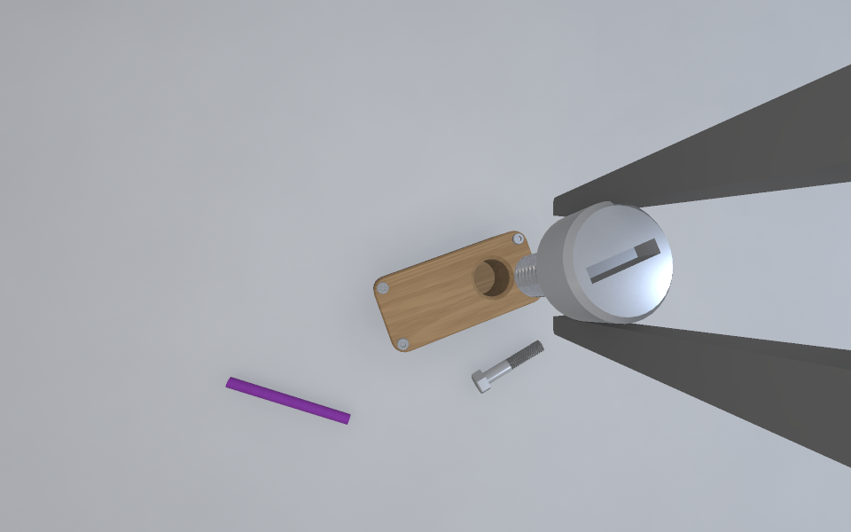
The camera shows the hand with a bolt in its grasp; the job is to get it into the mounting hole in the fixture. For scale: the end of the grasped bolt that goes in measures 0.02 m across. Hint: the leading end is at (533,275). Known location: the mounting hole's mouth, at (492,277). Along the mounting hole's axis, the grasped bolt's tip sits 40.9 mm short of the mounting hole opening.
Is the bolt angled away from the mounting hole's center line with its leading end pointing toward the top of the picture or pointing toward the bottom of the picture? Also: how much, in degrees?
Down, 5°
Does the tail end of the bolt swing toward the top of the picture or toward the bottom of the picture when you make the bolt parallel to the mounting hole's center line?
Down
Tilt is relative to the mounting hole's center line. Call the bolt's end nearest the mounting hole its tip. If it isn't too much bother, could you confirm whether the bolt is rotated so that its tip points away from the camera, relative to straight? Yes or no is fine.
No
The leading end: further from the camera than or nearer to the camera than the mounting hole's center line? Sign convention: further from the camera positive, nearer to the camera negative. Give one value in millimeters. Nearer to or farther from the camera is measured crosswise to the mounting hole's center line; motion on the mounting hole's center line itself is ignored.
5.1
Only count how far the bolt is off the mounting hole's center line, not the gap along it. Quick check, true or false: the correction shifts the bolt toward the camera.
True
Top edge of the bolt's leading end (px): (532,256)
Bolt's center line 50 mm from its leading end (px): (607,263)
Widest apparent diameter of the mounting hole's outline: 38 px
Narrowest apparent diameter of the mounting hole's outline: 36 px
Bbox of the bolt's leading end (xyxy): [514, 256, 551, 295]
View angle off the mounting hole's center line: 19°
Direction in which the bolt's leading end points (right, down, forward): [-0.19, 0.11, 0.98]
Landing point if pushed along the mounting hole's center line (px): (501,275)
